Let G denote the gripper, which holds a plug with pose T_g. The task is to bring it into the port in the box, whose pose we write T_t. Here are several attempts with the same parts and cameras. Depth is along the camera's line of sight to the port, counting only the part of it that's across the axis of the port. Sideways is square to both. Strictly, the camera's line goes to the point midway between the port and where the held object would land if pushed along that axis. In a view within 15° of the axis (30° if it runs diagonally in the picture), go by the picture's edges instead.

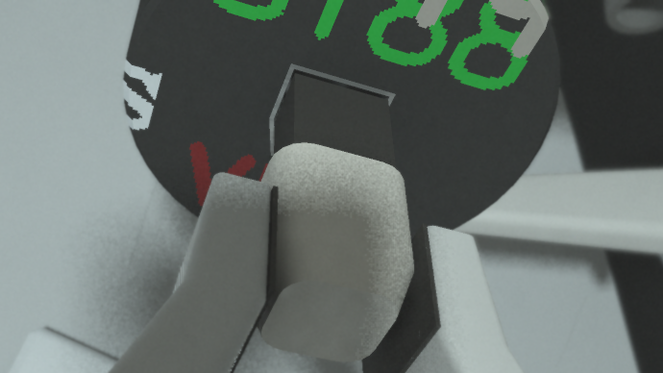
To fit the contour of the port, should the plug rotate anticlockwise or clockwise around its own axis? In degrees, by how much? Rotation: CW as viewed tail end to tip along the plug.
0 deg

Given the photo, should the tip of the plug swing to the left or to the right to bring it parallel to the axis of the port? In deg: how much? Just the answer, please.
0 deg
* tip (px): (323, 125)
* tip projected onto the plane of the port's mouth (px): (323, 123)

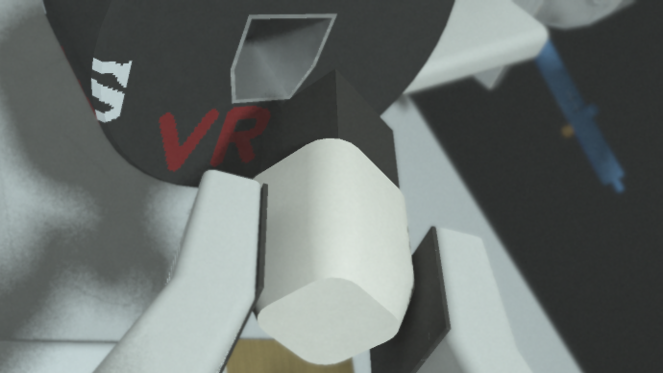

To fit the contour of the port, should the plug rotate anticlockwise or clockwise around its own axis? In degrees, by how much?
anticlockwise, 32 deg

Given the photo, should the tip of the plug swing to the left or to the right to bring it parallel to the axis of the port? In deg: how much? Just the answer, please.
left, 20 deg
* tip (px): (323, 125)
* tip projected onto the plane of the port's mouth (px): (277, 58)

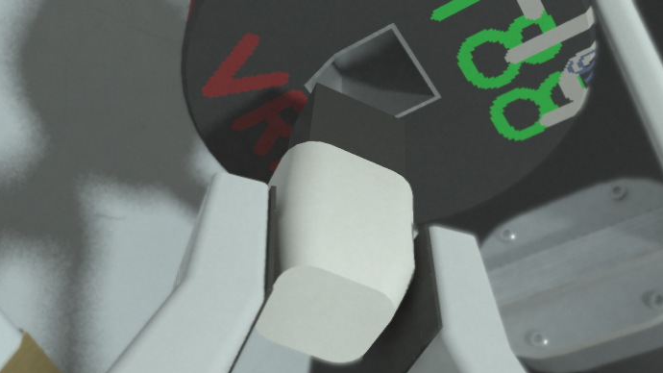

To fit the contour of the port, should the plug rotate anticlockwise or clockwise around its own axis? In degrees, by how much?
clockwise, 33 deg

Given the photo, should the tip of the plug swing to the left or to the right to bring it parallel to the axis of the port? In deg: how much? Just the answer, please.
left, 3 deg
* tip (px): (338, 139)
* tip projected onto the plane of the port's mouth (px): (337, 101)
